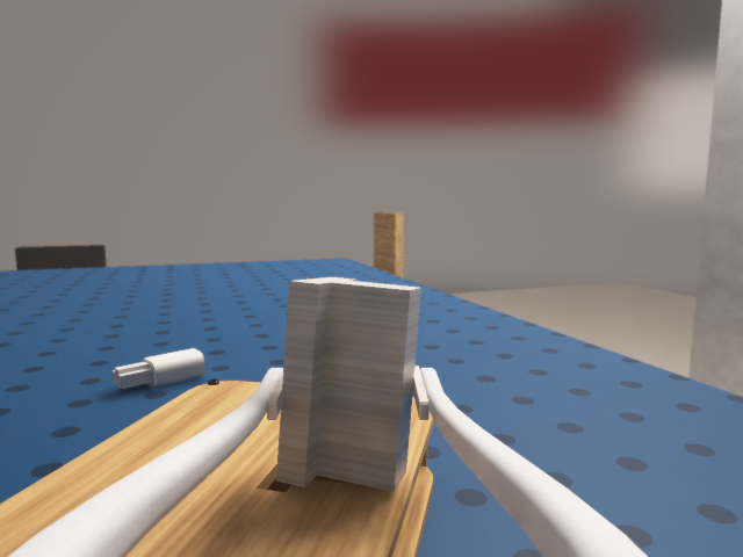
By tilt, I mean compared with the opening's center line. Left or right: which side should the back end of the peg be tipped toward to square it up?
Left

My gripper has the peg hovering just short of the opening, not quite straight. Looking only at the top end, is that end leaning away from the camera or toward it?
Away from the camera.

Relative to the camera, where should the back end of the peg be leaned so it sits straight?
Toward the camera

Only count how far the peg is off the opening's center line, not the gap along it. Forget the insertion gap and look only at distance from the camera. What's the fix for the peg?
Move it away from the camera.

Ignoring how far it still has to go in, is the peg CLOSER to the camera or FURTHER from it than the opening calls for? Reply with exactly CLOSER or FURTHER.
CLOSER

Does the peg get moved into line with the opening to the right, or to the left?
left

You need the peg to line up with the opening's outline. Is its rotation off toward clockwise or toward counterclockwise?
It's off toward clockwise.

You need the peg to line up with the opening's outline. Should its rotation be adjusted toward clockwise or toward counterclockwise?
It should be adjusted toward counterclockwise.

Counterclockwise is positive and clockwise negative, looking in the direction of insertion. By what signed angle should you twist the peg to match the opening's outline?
+4°
